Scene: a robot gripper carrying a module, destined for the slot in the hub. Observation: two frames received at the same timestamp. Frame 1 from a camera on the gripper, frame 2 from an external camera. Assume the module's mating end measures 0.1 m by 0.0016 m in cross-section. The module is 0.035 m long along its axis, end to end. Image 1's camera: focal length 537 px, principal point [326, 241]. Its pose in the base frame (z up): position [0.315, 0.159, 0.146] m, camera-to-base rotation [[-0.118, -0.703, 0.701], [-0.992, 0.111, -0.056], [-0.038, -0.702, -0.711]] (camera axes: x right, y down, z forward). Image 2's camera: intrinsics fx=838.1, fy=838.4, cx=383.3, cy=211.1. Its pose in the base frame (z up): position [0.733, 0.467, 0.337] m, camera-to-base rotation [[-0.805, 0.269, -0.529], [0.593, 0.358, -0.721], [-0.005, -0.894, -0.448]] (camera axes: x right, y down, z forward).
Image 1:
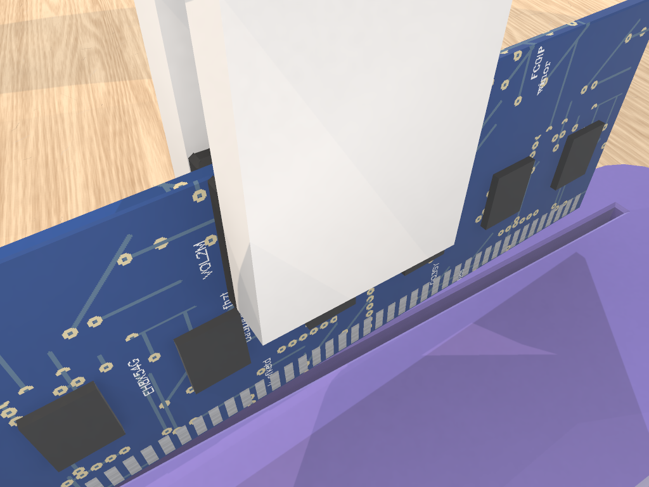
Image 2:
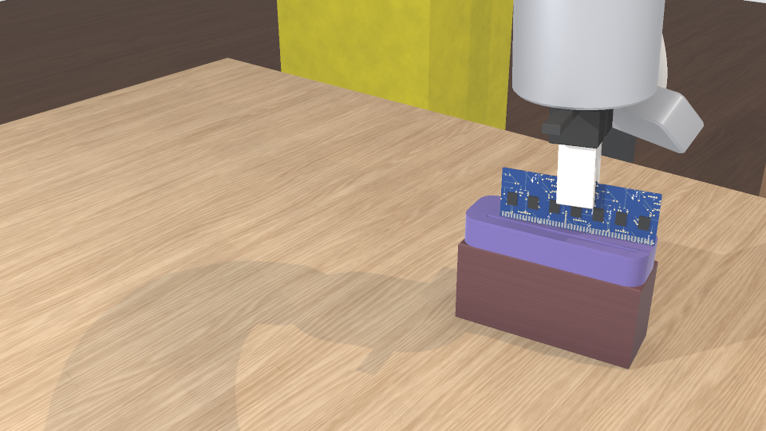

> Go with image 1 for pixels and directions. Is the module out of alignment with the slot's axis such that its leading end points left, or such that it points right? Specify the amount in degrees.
Left, 1 deg
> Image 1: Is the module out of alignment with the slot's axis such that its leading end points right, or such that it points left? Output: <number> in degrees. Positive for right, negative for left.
-1
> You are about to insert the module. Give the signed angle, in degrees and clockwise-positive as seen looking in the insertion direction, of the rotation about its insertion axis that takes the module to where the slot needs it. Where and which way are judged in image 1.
+4°
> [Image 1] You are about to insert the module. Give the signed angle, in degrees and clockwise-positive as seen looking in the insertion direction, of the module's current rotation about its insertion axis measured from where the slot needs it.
-4°
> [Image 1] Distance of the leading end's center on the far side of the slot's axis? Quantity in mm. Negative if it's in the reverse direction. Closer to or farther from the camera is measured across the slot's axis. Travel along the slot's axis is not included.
-6.0
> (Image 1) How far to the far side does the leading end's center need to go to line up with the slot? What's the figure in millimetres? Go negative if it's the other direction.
6.0
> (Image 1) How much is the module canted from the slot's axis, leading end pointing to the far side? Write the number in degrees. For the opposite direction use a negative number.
0
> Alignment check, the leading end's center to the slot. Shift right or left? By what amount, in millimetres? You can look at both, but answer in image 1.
Right, 7.8 mm
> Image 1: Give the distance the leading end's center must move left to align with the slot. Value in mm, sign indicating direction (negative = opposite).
-7.8
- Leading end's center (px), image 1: [326, 353]
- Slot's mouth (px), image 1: [383, 334]
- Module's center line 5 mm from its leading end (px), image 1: [325, 331]
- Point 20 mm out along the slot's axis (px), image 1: [390, 235]
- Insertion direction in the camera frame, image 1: [0.04, 0.70, 0.71]
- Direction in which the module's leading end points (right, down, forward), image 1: [0.02, 0.70, 0.71]
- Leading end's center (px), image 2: [574, 230]
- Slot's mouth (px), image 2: [558, 232]
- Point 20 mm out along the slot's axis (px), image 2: [561, 204]
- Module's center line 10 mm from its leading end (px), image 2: [575, 215]
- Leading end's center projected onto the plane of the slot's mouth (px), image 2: [573, 235]
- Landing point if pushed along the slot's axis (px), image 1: [327, 370]
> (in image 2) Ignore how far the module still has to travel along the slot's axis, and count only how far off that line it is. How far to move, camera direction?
1.9 mm away from the camera.
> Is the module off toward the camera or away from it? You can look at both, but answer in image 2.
toward
